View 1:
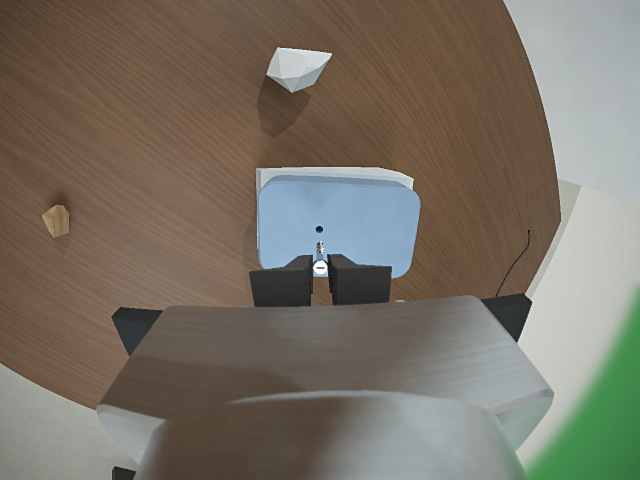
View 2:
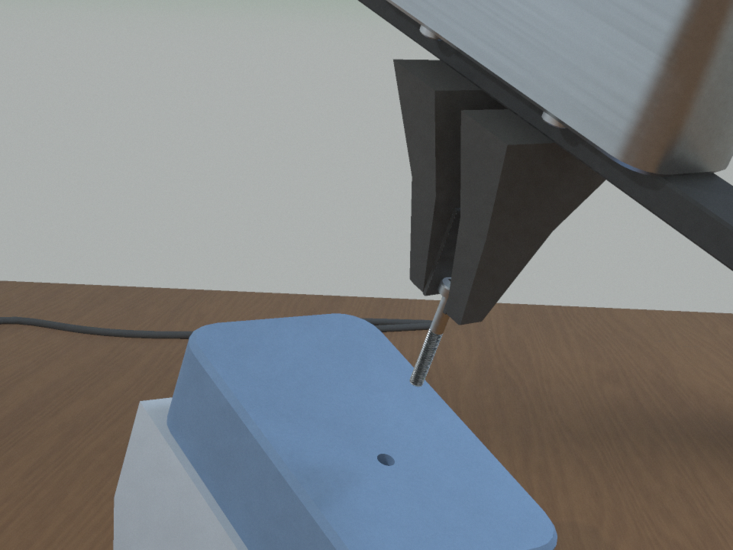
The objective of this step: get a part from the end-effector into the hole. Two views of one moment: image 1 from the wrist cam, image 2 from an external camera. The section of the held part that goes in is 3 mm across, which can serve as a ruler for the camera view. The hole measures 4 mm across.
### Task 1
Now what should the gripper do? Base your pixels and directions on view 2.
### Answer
It's lined up and straight, so slide it straight in.
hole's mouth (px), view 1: [319, 229]
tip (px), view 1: [319, 244]
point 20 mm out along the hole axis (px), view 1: [319, 243]
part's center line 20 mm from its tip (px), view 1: [320, 262]
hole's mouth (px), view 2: [385, 459]
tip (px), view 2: [415, 382]
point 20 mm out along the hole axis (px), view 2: [414, 385]
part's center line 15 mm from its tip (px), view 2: [439, 323]
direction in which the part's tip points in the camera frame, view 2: [-0.30, 0.83, 0.46]
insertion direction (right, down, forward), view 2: [-0.29, 0.84, 0.47]
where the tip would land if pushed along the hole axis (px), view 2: [386, 459]
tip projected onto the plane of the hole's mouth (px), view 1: [319, 229]
